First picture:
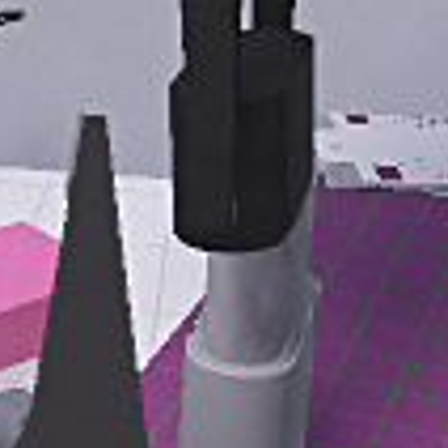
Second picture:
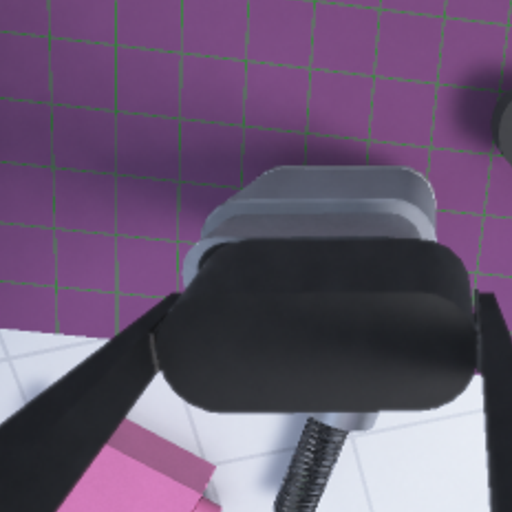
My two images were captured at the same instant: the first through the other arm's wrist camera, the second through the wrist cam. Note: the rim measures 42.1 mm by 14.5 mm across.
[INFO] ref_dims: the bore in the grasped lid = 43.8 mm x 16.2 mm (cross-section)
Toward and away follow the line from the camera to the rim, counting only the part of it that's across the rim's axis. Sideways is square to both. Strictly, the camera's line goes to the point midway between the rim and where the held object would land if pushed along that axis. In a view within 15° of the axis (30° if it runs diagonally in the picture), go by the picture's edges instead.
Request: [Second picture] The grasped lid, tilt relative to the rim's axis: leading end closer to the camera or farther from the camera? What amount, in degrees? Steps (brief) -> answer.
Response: If it were straight, the grasped lid would be seen about 17° from end-on
It's seen about 22° from end-on
Its rear end leans 22 - 17 = 5° farther from the camera, so its leading end points closer to the camera
Answer: closer, 5°

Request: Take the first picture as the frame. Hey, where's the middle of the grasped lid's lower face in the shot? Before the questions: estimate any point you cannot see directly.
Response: (248, 200)

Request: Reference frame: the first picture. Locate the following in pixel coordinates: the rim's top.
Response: (266, 201)

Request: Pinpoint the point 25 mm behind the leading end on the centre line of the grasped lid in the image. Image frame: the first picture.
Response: (245, 65)

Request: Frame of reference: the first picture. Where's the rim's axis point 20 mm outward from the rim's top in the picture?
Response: (275, 97)

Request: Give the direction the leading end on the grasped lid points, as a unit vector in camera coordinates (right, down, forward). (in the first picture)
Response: [0.04, 0.94, 0.33]

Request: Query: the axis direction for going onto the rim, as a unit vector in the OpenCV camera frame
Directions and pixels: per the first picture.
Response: [-0.05, 0.93, 0.36]

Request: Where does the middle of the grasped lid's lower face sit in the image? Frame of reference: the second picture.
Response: (336, 292)

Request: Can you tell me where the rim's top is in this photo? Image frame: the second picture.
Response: (302, 276)

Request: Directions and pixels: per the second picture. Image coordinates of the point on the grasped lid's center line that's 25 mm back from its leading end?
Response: (319, 352)

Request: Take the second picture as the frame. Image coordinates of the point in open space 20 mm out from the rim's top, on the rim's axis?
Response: (284, 309)

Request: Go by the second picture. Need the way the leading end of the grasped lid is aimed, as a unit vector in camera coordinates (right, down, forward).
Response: [-0.03, -0.39, 0.92]

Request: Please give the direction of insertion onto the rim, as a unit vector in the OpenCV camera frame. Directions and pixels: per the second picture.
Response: [-0.03, -0.30, 0.95]

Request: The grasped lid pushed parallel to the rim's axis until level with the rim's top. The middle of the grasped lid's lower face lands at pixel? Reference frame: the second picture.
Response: (337, 288)

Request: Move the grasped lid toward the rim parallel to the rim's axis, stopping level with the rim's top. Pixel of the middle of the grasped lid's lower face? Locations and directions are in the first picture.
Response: (247, 212)
